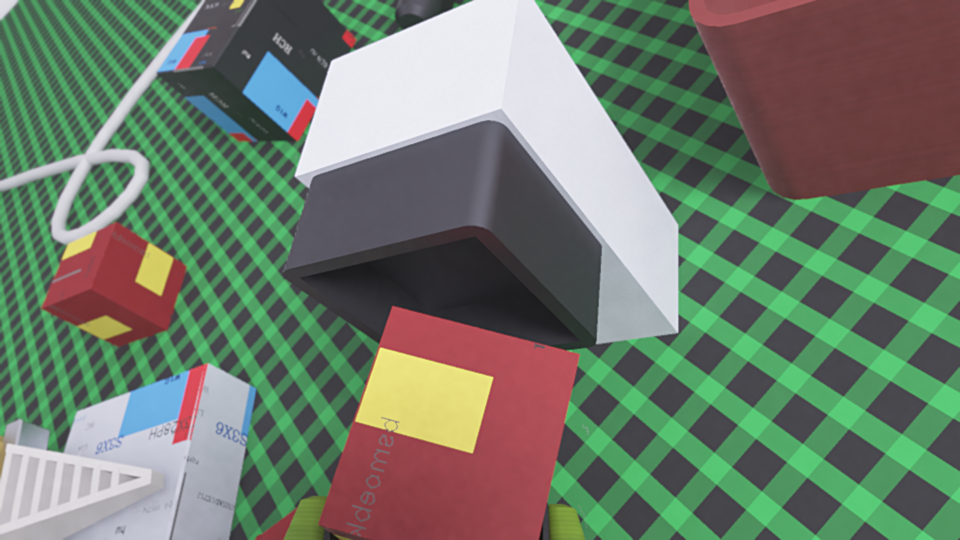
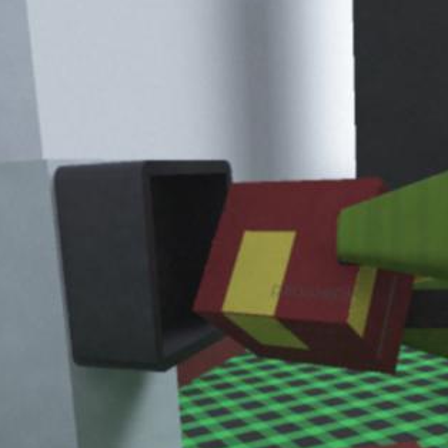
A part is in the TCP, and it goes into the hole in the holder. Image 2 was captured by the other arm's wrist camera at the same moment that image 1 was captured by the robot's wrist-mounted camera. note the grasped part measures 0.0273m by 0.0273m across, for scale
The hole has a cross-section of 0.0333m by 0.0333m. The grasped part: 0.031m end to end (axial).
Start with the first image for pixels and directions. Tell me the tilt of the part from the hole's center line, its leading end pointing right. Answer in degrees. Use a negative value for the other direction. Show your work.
Leading end at [483, 360]
20 mm back along its center line: [448, 486]
If it were straight, that would be at [465, 486]
The difference has a component of 16.9 px left
At about 6.89 px/mm, that's 16.9 / 6.89 = 2.5 mm
Its rear end leans asin(2.5 / 20) = 7° that way, so its leading end points right
So: 7
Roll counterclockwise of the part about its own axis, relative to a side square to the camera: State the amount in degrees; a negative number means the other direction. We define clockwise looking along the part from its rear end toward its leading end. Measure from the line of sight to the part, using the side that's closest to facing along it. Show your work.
Across its leading end, its midline runs from [400, 338] to [568, 382]
Square to the camera, that would run from [400, 336] to [567, 383]
So it's rolled about 4° counterclockwise
So: 4
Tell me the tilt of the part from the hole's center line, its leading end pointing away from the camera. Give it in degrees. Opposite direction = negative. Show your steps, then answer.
Leading end at [483, 360]
20 mm back along its center line: [448, 486]
If it were straight, that would be at [465, 486]
The difference has a component of 3.8 px farther from the camera
At about 1.8 px/mm, that's 3.8 / 1.8 = 2.1 mm
Its rear end leans asin(2.1 / 20) = 6° that way, so its leading end points closer to the camera
So: -6
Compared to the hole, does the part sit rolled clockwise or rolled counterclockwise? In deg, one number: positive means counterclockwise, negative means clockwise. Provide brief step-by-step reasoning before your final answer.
Across its leading end, its midline runs from [400, 338] to [568, 382]
Matched to the hole, that would run from [417, 357] to [559, 363]
So it's rolled about 34° clockwise
So: -34
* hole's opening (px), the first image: [443, 310]
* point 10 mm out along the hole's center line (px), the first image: [433, 366]
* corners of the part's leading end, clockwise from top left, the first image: [392, 305], [579, 353], [558, 405], [406, 364]
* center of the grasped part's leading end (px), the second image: [245, 274]
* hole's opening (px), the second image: [198, 257]
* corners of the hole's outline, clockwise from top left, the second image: [149, 175], [227, 172], [235, 319], [163, 358]
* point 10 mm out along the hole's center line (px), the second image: [243, 257]
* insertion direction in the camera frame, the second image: [-0.92, -0.03, 0.39]
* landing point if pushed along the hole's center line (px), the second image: [212, 274]
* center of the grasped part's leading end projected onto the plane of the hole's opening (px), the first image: [489, 317]
